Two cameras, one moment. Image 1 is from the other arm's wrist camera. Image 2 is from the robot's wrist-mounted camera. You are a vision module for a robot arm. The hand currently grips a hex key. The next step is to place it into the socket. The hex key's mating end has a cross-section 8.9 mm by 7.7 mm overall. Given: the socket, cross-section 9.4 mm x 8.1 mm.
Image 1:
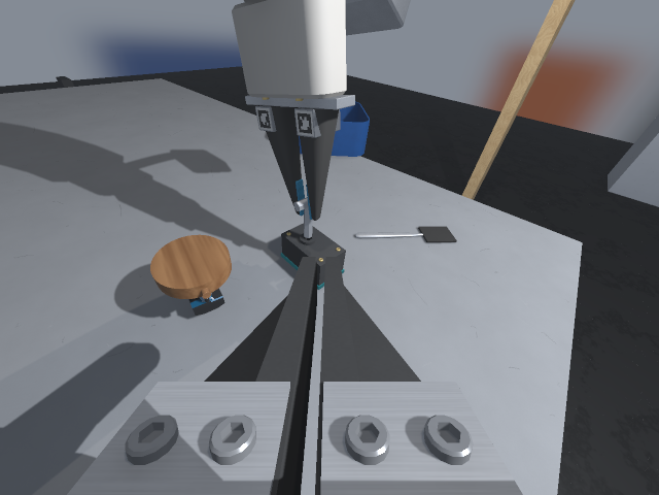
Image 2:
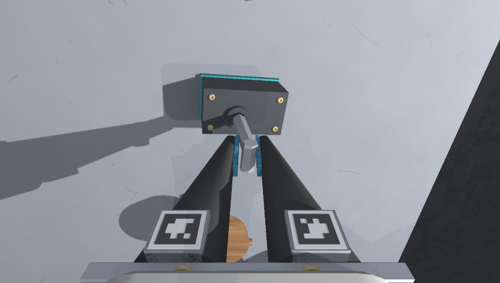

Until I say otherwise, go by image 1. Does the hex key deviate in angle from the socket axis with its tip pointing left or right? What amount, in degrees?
0 deg

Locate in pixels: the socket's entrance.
(307, 237)

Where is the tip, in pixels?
(307, 235)

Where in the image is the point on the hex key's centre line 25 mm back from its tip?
(308, 215)

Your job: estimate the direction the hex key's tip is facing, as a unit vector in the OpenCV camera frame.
[-0.08, 0.74, 0.67]

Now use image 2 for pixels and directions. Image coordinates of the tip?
(238, 119)

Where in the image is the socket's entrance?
(238, 118)

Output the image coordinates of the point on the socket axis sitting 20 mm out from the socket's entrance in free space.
(243, 131)

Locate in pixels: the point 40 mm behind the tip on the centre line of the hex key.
(249, 149)

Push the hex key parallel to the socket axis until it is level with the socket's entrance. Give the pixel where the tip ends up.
(238, 118)

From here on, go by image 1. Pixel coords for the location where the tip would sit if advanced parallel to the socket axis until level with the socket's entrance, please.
(307, 237)
